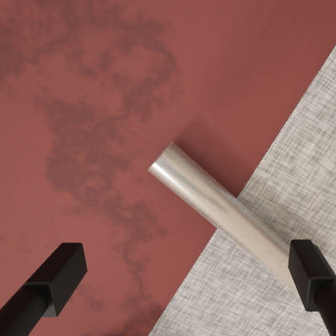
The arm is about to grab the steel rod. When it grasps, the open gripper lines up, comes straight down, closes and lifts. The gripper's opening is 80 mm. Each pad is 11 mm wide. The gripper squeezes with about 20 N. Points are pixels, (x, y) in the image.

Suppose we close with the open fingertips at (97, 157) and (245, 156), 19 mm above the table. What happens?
It slips out of the fingers as they lift.
